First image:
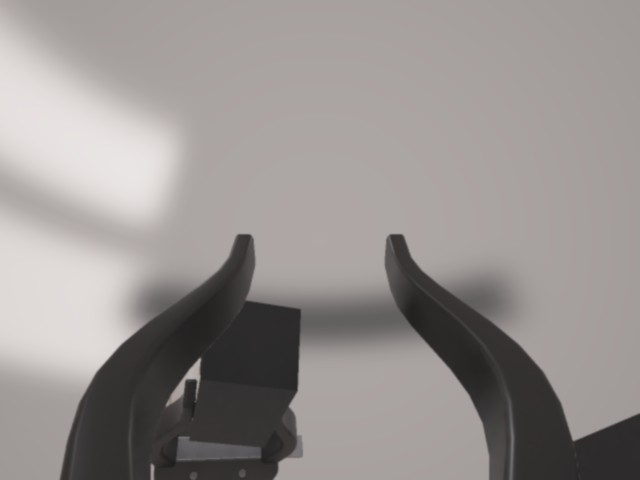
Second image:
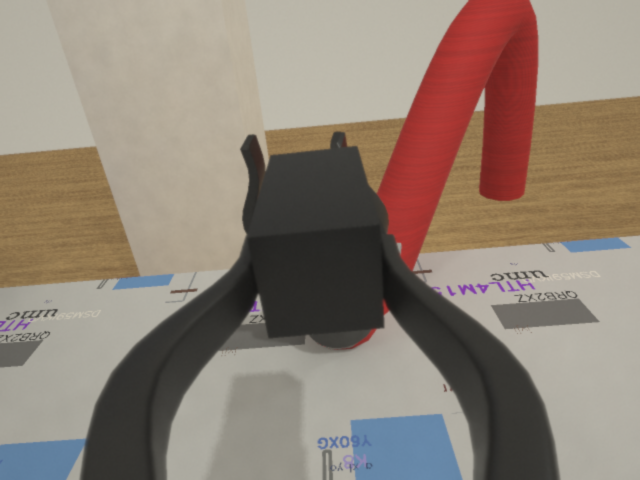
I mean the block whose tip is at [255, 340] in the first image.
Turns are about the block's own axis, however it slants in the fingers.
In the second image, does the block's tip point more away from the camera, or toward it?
Away

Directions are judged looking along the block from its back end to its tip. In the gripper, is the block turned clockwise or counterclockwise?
Counterclockwise

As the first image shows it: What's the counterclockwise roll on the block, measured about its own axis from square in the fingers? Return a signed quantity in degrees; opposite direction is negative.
-6
